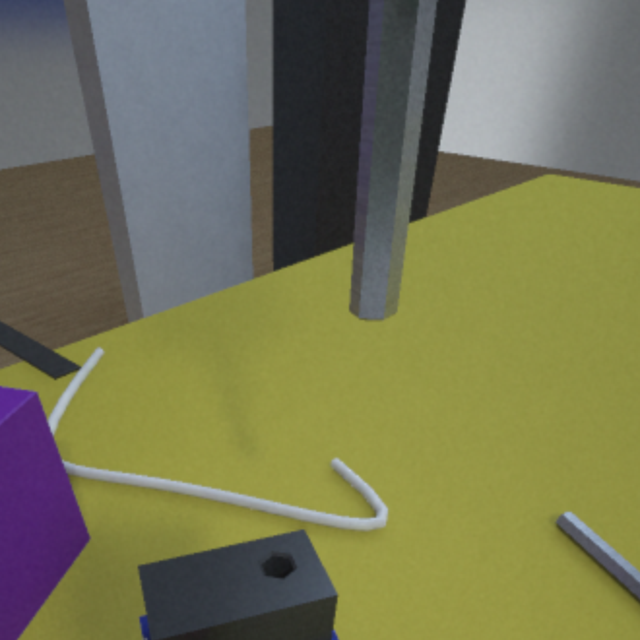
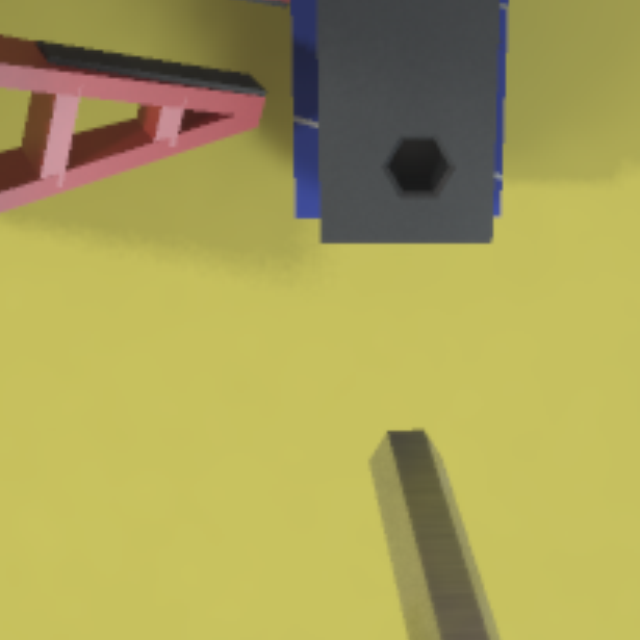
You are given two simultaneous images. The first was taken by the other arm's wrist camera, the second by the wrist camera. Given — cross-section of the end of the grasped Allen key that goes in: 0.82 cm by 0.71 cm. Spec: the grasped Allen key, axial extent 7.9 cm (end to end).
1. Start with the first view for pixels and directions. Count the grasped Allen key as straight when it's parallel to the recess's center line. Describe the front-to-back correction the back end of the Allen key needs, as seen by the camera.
Leaning toward the camera
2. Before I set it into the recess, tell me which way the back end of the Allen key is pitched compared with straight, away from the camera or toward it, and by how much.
Away from the camera by 3°
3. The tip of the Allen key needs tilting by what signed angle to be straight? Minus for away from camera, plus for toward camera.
-3°
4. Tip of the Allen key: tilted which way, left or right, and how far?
2° to the right
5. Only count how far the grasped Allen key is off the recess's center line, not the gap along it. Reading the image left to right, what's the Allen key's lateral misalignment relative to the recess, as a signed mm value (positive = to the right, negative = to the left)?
+16 mm
